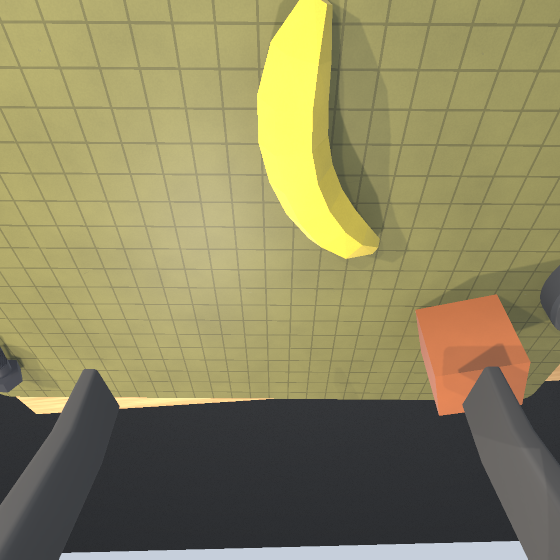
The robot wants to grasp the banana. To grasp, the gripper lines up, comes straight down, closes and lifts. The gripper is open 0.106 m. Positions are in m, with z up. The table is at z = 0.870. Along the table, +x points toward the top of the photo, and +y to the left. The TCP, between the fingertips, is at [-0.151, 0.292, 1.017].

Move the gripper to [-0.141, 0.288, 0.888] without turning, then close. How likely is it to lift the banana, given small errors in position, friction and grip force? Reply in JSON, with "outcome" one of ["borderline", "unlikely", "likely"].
{"outcome": "borderline"}
